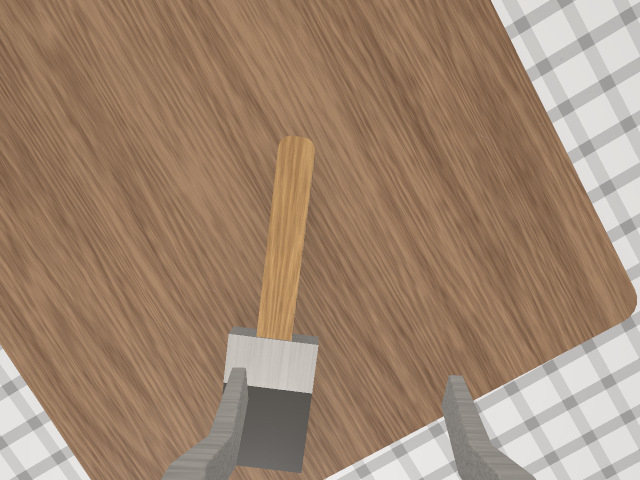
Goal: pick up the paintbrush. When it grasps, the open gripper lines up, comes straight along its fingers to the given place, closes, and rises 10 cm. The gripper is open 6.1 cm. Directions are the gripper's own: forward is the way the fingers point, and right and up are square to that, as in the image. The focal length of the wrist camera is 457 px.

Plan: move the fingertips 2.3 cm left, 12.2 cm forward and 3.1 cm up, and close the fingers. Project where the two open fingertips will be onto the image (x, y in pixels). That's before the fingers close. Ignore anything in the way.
[235, 146] and [357, 151]

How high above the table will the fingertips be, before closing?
0.5 cm

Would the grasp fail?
No.

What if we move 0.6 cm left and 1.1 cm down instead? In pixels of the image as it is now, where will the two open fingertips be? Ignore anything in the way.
[231, 406] and [421, 413]

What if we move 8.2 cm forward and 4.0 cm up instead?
[272, 162] and [419, 167]
